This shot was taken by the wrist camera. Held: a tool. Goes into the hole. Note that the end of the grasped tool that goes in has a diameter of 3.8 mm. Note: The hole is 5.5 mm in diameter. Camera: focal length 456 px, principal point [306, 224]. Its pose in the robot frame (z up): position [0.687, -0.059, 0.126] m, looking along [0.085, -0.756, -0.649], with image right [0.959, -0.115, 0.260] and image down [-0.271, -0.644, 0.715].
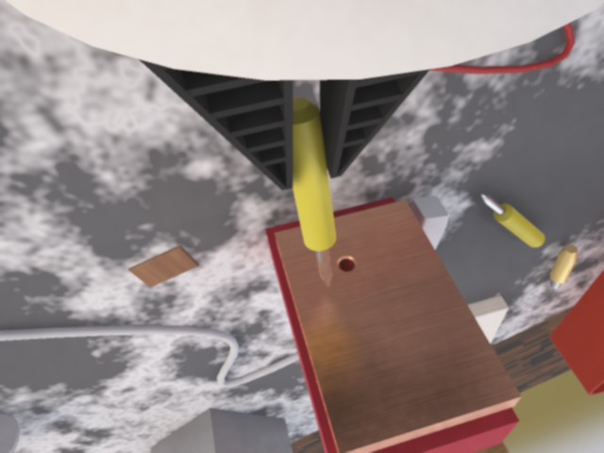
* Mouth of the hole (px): [346, 263]
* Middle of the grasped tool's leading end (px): [328, 285]
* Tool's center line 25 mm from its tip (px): [319, 234]
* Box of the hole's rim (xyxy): [338, 257, 354, 270]
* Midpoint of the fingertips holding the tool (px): [306, 168]
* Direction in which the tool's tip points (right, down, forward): [0.13, 0.69, 0.71]
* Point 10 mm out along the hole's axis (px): [346, 245]
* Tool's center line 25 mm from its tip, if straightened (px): [324, 236]
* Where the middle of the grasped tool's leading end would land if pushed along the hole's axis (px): [328, 291]

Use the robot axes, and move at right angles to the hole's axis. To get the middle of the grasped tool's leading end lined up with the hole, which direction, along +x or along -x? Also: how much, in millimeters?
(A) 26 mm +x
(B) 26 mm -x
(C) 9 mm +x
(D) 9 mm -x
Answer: C

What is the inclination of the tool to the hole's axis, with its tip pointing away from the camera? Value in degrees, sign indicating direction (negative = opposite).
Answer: -3

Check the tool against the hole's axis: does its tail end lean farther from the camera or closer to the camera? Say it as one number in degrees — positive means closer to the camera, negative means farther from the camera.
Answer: -3

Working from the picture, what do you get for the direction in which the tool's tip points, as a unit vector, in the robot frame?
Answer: [0.00, -1.00, 0.06]

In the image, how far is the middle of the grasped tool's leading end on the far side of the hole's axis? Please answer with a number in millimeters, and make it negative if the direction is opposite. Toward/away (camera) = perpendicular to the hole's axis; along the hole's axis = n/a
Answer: -11

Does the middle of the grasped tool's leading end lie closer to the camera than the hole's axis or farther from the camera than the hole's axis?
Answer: Closer

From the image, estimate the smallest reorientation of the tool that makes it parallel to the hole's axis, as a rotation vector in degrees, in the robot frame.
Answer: [4, 0, -3]

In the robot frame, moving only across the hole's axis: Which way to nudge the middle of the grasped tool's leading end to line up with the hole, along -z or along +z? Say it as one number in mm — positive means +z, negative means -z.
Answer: -9

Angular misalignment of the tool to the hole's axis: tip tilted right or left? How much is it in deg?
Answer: 3° right
